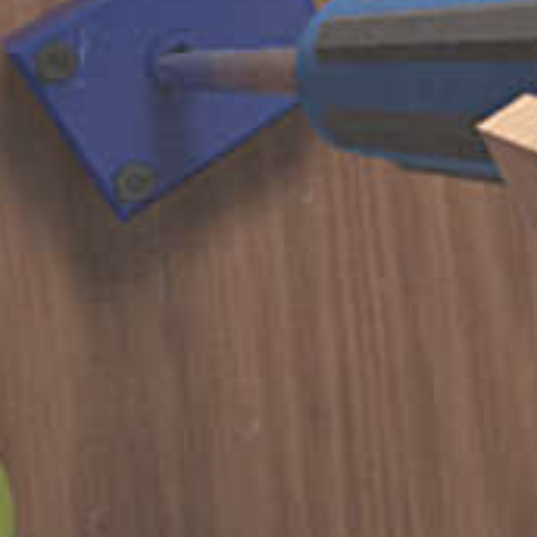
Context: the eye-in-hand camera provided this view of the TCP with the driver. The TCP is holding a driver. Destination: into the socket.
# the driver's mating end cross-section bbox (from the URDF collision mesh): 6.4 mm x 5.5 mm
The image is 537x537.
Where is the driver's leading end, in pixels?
(171, 71)
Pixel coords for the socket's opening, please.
(182, 64)
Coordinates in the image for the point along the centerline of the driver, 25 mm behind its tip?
(221, 71)
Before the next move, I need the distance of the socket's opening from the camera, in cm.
22.0 cm
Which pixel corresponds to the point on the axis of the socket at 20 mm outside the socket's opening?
(205, 75)
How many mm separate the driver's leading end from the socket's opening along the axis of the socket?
Can't tell exactly when looking along the axis: roughly 0 to 18 mm. A side view would help.
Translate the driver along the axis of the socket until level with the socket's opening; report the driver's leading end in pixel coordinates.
(168, 70)
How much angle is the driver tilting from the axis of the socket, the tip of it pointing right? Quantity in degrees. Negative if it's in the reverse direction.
-8
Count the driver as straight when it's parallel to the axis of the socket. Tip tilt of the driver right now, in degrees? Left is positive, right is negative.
+8°
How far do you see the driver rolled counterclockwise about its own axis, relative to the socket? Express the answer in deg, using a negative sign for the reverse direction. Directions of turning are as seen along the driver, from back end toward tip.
-3
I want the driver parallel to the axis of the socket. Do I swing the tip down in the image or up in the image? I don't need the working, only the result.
Up
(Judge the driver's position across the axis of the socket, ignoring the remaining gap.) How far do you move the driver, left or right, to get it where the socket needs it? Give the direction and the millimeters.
2.3 mm right
